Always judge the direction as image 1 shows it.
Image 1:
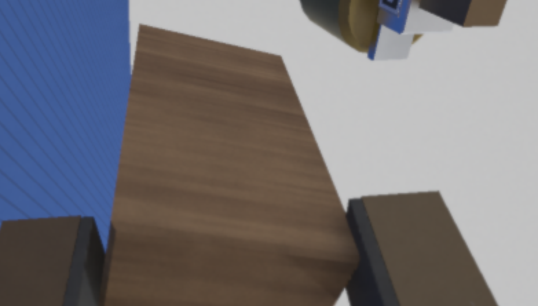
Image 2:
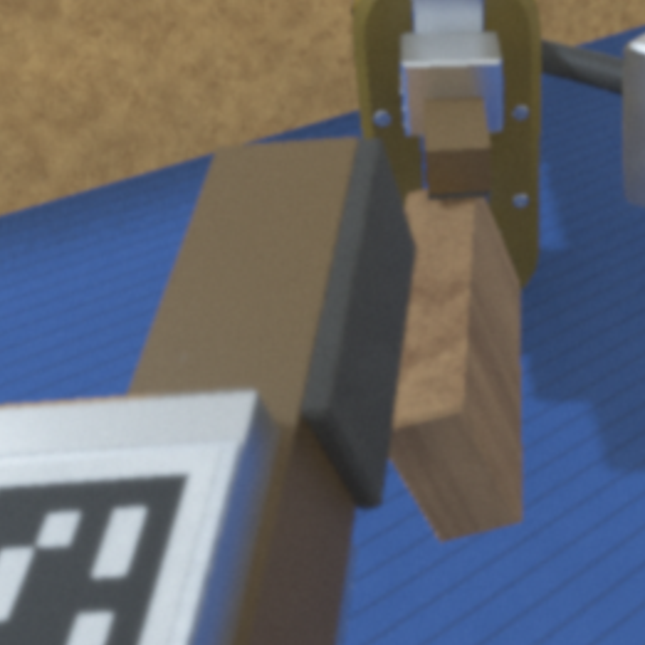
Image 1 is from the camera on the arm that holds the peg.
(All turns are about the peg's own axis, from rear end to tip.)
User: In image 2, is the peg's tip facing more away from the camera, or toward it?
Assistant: toward
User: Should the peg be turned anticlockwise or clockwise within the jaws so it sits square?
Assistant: anticlockwise
